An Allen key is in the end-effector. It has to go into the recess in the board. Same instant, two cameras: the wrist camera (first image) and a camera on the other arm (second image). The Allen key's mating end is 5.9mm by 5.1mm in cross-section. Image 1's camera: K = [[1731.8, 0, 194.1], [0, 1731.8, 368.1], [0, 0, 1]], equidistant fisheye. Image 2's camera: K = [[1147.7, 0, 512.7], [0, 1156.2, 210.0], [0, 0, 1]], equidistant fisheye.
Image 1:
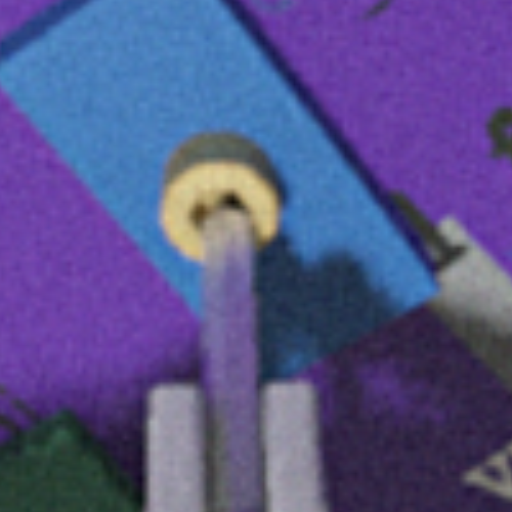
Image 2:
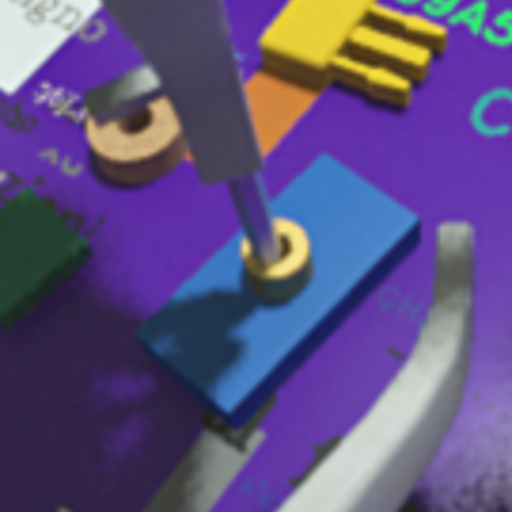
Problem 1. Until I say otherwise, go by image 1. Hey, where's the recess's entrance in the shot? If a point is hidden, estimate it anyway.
(219, 216)
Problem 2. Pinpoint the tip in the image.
(227, 228)
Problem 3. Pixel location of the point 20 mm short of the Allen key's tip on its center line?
(231, 336)
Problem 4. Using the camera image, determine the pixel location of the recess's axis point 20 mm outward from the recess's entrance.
(222, 317)
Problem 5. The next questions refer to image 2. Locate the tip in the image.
(268, 252)
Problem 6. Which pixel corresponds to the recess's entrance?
(274, 247)
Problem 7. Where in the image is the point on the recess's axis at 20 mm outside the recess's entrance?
(258, 182)
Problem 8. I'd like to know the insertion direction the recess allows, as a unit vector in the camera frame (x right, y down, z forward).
[-0.03, 0.57, 0.82]
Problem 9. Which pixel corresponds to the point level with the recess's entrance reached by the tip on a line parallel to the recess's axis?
(268, 253)
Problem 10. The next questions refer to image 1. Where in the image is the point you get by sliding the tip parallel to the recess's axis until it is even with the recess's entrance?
(227, 226)
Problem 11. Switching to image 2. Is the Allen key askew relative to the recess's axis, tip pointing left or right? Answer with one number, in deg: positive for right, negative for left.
2
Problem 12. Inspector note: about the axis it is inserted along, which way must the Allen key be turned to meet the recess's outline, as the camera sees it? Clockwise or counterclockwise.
counterclockwise
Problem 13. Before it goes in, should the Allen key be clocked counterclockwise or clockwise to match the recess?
counterclockwise
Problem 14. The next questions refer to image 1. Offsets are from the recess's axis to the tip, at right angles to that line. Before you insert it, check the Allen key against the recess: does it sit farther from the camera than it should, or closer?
Farther
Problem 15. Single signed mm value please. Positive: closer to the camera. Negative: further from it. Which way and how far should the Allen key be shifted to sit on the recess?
1.3
